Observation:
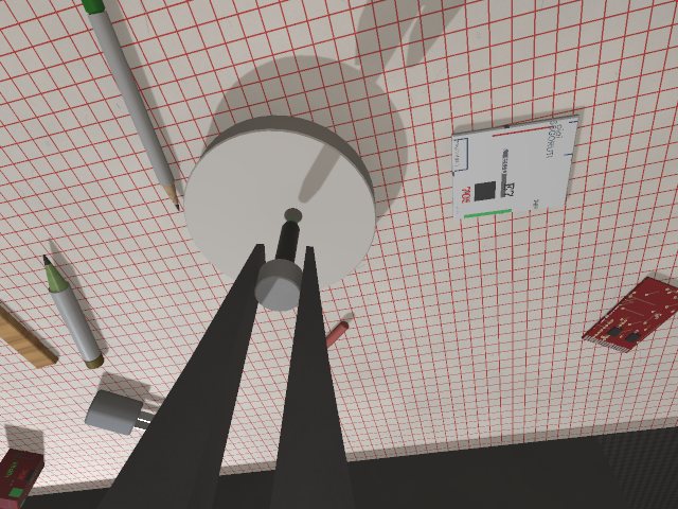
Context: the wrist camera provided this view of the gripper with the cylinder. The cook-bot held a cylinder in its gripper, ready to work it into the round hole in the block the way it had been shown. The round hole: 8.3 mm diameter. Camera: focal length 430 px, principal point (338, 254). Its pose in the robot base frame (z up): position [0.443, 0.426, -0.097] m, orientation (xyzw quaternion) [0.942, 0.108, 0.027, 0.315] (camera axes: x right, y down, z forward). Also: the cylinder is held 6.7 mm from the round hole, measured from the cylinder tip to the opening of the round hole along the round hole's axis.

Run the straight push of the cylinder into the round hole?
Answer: Yes. It's lined up and straight, so guide it straight in.
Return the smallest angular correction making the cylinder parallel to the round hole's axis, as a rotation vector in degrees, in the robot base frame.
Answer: [0, 0, 0]
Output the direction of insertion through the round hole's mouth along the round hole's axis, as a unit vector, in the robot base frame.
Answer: [0.00, 0.00, -1.00]
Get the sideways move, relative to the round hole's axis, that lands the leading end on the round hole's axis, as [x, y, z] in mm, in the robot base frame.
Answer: [0.0, 0.0, 0.0]
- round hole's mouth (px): (293, 215)
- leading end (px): (291, 223)
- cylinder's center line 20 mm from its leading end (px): (286, 249)
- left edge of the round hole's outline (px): (284, 214)
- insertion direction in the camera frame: [0.02, -0.60, 0.80]
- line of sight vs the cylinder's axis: 33°
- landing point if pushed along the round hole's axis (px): (293, 215)
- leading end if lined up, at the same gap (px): (291, 223)
